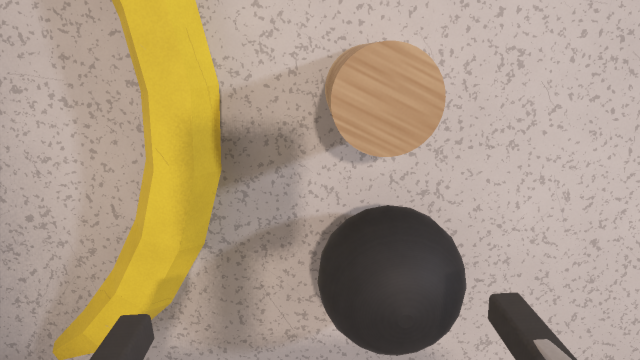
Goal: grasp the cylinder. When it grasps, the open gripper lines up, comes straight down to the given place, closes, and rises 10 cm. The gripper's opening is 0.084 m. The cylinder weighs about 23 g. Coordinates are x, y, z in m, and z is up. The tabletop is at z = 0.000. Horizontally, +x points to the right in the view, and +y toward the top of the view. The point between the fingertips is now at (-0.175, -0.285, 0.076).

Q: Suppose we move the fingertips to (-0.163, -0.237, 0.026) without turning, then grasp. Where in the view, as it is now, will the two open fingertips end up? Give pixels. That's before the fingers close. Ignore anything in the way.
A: (223, 105) and (477, 92)

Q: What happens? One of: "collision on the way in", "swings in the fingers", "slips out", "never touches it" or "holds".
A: holds

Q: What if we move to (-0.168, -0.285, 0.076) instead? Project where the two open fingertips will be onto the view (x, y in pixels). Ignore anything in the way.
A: (181, 325) and (514, 306)

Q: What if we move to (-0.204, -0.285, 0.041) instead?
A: (99, 262) and (357, 248)
